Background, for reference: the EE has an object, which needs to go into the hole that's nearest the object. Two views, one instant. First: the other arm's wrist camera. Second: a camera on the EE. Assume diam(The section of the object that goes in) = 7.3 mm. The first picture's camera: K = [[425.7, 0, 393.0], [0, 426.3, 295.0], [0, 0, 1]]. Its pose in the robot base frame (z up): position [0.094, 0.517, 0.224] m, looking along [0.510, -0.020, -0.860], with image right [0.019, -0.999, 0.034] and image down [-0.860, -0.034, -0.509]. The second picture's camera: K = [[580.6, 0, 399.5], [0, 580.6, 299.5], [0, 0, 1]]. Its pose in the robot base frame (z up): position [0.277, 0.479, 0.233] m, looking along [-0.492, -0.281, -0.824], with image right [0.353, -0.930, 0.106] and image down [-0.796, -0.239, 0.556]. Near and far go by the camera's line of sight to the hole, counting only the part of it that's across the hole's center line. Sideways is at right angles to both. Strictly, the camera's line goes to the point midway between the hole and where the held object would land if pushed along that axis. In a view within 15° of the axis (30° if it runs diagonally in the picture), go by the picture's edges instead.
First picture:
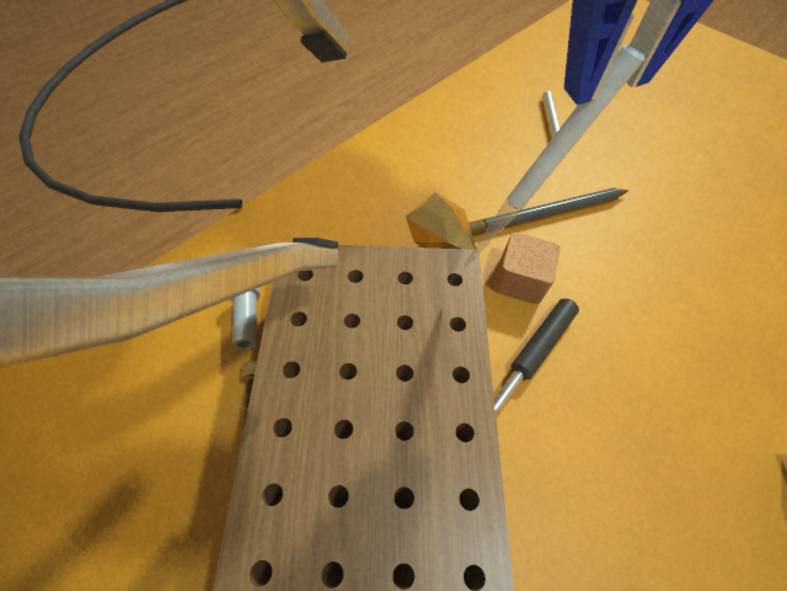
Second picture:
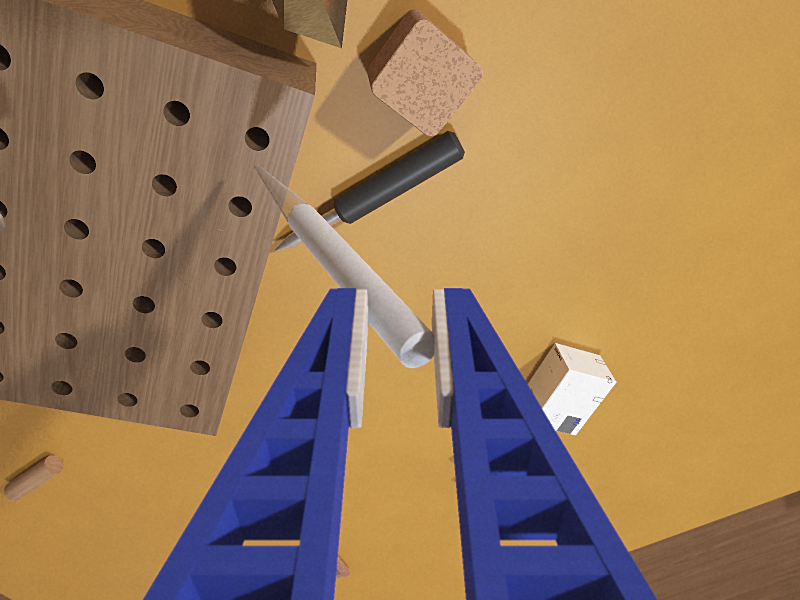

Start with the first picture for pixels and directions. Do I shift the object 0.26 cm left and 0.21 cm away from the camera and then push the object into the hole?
Not yet. Tilt the object's tail end 17 degrees left and 14 degrees toward the camera, pivoting on its tip. Then make that move, and slide it straight in.
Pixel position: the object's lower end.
(464, 266)
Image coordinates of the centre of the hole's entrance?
(455, 279)
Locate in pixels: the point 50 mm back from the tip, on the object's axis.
(529, 184)
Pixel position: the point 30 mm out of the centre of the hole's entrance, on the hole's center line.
(465, 242)
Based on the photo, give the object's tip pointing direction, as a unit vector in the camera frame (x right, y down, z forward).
[-0.38, 0.58, 0.72]
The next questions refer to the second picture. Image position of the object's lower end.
(256, 166)
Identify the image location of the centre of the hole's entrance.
(257, 139)
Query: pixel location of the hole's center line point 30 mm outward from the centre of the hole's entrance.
(246, 174)
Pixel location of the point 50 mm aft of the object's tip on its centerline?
(315, 233)
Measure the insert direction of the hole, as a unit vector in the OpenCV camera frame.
[-0.11, -0.56, 0.82]
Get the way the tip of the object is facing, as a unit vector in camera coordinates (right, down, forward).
[-0.47, -0.49, 0.74]
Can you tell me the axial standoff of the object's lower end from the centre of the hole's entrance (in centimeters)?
1.55 cm
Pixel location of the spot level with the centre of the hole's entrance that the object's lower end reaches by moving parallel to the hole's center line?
(261, 148)
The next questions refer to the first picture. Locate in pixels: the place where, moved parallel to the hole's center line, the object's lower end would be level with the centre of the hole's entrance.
(459, 284)
